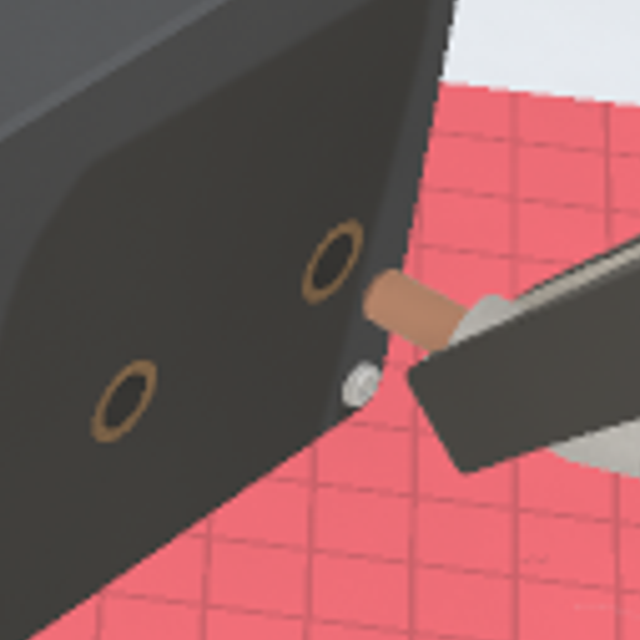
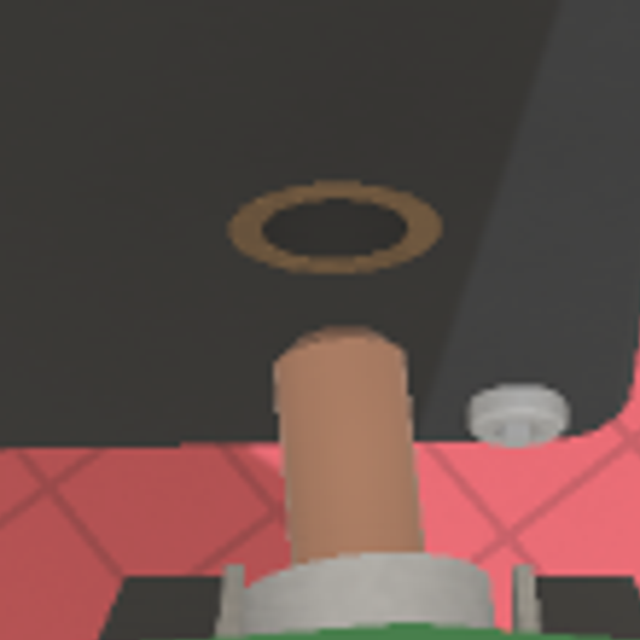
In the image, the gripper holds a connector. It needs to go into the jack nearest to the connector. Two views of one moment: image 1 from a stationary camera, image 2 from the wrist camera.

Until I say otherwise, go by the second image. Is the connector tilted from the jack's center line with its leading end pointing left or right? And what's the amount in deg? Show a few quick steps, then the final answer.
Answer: Leading end at (337, 345)
10 mm back along its center line: (360, 573)
If it were straight, that would be at (341, 573)
The difference has a component of 19.1 px right
At about 24.56 px/mm, that's 19.1 / 24.56 = 0.8 mm
Its tail end leans asin(0.8 / 10) = 5° that way, so its leading end points left
Answer: Left, 5°
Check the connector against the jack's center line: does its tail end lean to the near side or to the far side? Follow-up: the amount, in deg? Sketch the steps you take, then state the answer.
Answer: If it were straight, the connector would be seen about 67° from end-on
It's seen about 68° from end-on
Its tail end leans 68 - 67 = 1° to the far side, so its leading end points to the near side
Answer: Far side, 1°
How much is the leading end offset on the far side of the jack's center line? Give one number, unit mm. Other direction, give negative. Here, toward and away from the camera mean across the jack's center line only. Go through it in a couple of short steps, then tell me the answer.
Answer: The second image: leading end at (337, 345), jack at (335, 228)
The first image: leading end at (374, 289), jack at (332, 261)
Let g be the gap along the axis, d the offset away from the second image's camera, and s the offset to the right in the second image
s ≈ 0.0 mm
In the second image it looks 4.9 mm out along the axis: 0.91 g + 0.42 d = 4.9
In the first image it looks 0.2 mm across the axis (down is positive): 0.73 d - 0.68 s = 0.2
Solving: g = 5.3 mm, d = 0.3 mm
Answer: 0.3
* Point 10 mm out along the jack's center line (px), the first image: (413, 311)
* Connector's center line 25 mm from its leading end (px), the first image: (593, 410)
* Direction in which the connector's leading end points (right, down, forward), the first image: [-0.74, -0.46, 0.49]
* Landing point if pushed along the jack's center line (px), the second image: (335, 231)
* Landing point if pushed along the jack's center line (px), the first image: (332, 263)
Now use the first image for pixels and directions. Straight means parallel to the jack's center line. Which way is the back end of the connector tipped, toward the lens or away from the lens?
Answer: Away from the lens
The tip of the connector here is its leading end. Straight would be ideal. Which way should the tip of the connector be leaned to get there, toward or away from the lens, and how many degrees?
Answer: Away from the lens, 4°
